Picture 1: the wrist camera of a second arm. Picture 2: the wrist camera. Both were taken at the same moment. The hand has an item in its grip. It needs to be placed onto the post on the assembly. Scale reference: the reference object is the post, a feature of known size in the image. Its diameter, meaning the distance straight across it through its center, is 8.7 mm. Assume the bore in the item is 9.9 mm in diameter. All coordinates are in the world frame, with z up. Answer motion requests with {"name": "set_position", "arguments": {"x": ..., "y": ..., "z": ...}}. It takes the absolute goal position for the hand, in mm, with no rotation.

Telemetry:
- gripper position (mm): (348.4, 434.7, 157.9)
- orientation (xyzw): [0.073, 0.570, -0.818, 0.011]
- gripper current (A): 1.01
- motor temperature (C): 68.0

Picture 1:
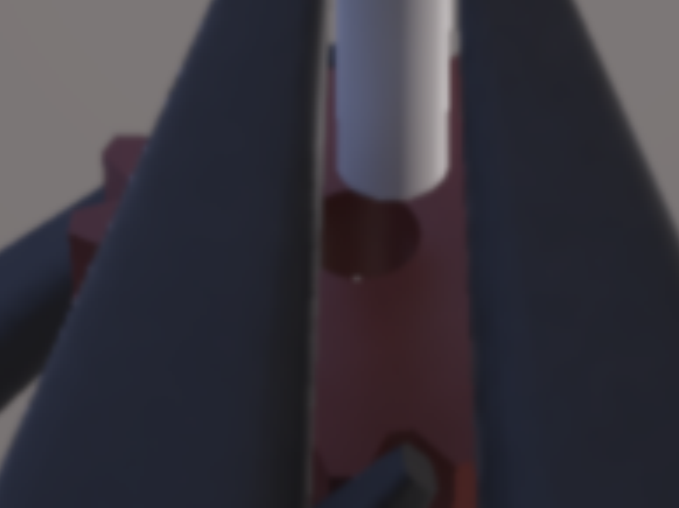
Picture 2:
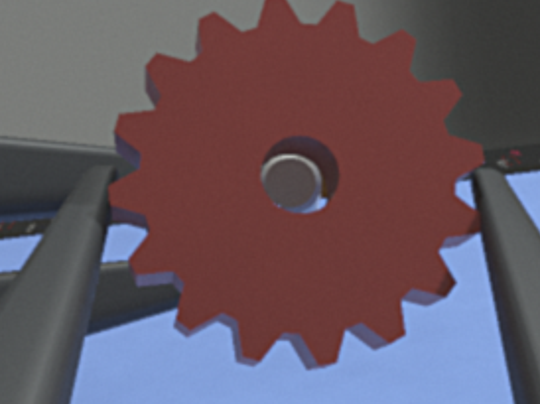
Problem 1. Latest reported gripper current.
1.01 A
